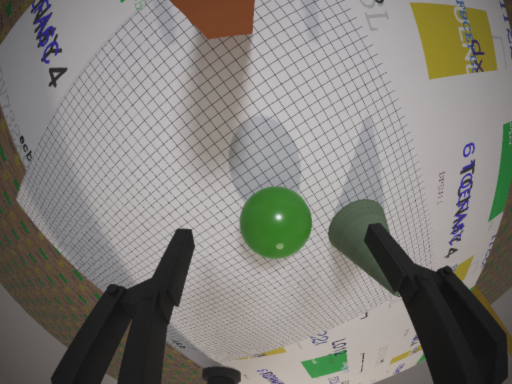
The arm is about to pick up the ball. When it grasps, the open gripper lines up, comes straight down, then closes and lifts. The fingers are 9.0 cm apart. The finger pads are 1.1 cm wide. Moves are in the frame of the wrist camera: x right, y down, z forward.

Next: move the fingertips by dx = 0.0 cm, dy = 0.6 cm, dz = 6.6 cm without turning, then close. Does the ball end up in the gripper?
Yes.

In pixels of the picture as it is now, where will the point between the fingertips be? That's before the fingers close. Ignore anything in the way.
(273, 227)
